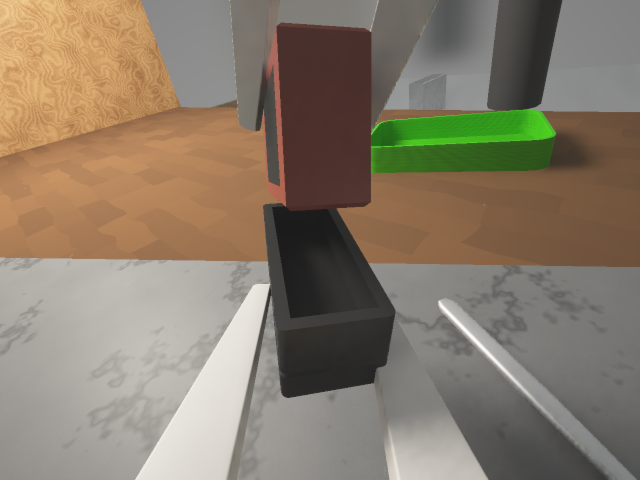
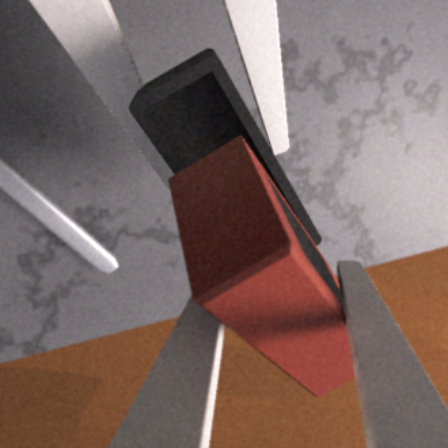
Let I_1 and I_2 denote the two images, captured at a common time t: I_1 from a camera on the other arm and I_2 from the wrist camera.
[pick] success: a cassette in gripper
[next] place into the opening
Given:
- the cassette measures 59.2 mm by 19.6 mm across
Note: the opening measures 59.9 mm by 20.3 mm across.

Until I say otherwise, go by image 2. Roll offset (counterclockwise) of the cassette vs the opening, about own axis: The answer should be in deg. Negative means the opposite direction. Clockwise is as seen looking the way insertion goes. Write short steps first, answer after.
Across its leading end, its midline runs from (233, 240) to (286, 209)
Matched to the opening, that would run from (232, 240) to (287, 209)
So it's rolled about 2° counterclockwise
So: +2
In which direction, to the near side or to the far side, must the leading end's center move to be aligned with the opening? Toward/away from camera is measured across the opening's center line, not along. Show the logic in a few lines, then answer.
Image 2: leading end at (259, 225), opening at (236, 181)
Image 1: leading end at (305, 198), opening at (312, 244)
Let g be the gap along the axis, d the offset away from image 2's camera, and s the offset to the right in image 2
s ≈ 2.8 mm
In image 2 it looks 13.4 mm out along the axis: 0.38 g + 0.92 d - 0.03 s = 13.4
In image 1 it looks 14.4 mm out along the axis: 0.86 g + 0.51 d + 0.03 s = 14.4
Solving: g = 10.5 mm, d = 10.3 mm
So: Near side
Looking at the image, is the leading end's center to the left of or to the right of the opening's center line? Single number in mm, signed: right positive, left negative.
+2.8
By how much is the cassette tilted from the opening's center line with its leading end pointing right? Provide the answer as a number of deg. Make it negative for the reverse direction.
-3
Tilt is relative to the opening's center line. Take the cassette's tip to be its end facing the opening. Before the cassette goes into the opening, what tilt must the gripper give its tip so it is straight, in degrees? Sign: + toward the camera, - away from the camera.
-17°
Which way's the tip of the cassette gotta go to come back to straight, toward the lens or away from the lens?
Away
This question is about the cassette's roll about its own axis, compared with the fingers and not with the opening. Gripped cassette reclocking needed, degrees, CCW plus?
-24°
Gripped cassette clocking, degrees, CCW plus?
+24°
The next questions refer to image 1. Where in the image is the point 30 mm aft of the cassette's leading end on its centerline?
(301, 95)
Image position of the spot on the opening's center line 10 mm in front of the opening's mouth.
(312, 214)
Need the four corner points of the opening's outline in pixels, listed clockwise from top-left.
(271, 207), (324, 203), (379, 306), (290, 318)
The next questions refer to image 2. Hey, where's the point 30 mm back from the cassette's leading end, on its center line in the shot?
(296, 313)
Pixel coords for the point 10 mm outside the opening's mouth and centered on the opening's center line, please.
(239, 195)
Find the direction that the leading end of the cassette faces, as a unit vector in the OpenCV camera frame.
[-0.32, -0.61, 0.73]
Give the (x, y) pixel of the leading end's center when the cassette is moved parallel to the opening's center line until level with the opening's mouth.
(254, 208)
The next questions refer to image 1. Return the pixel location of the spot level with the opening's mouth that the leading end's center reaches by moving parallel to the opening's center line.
(306, 228)
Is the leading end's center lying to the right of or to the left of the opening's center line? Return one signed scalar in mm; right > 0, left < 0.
-2.0
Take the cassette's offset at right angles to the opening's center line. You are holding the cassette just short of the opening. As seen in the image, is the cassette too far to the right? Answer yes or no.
No
